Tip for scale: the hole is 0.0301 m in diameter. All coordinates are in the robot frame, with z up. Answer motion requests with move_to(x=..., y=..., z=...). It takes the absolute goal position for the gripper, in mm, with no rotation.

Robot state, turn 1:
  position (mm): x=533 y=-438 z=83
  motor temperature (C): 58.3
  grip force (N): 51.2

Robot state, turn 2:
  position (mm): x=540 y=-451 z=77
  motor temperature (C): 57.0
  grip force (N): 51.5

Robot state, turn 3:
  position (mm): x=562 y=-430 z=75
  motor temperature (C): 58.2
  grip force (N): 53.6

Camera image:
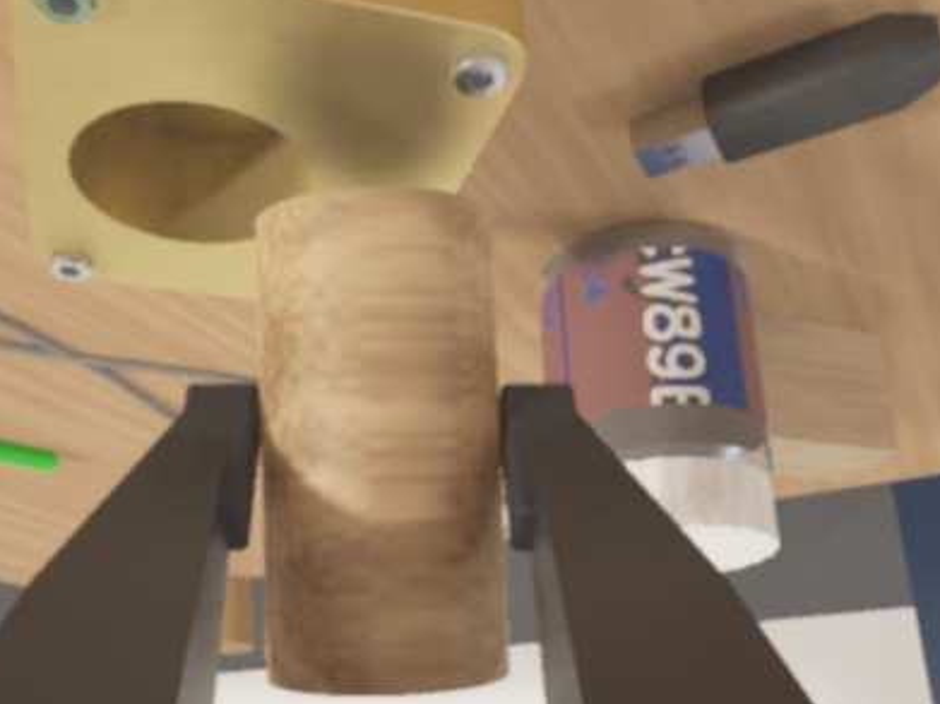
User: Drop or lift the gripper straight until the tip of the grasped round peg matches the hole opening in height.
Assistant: move_to(x=562, y=-430, z=66)
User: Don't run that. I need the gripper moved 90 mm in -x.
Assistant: move_to(x=472, y=-430, z=75)
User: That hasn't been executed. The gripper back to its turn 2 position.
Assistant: move_to(x=540, y=-451, z=77)
